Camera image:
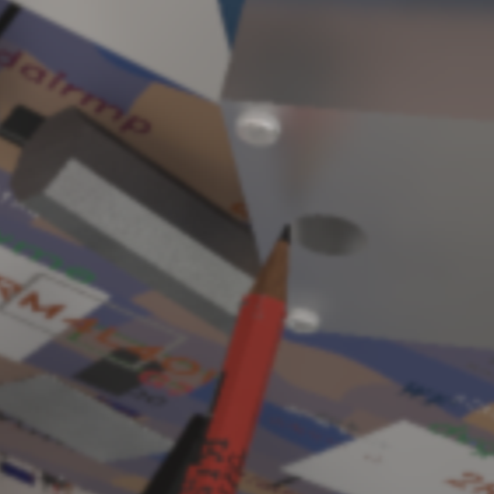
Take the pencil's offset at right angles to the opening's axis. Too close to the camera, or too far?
Too close.
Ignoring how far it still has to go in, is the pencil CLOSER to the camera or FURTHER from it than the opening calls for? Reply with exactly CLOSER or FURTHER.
CLOSER
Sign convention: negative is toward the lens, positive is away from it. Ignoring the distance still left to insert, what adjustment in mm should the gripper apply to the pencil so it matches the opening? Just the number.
3
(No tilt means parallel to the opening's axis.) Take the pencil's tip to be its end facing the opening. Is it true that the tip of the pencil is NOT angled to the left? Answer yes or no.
yes
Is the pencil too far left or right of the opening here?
left
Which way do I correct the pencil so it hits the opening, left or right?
right
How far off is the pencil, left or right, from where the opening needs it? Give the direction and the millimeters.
7 mm left
